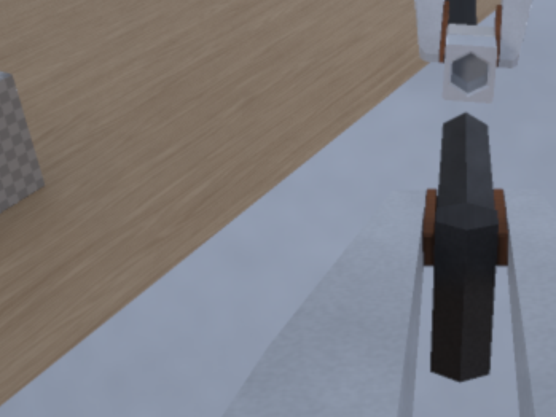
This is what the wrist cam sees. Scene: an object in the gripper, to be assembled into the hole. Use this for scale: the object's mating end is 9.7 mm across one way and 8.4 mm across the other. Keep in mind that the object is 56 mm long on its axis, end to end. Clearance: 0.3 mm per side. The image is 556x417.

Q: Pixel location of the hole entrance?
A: (469, 73)
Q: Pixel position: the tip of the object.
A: (464, 135)
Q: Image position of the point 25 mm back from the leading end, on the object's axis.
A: (464, 182)
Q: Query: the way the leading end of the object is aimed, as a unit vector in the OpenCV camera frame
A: [0.03, -0.29, 0.96]
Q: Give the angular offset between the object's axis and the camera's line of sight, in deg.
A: 18
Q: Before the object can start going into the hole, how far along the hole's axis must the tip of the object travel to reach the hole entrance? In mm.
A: Can't tell exactly from nearly end-on: about 52 to 76 mm. A side view would help.
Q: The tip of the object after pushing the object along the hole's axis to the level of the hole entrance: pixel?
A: (464, 61)
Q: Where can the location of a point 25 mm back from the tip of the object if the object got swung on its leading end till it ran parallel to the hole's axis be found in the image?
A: (464, 182)
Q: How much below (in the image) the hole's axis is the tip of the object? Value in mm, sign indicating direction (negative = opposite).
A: -3.1
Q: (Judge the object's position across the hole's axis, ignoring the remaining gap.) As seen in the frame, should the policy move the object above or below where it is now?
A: Below
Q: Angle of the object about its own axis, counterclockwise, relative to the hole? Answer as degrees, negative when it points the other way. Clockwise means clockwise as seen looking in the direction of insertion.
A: 2
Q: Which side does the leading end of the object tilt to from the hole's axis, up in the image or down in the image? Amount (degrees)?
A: 0°
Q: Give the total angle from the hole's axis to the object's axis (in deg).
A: 0
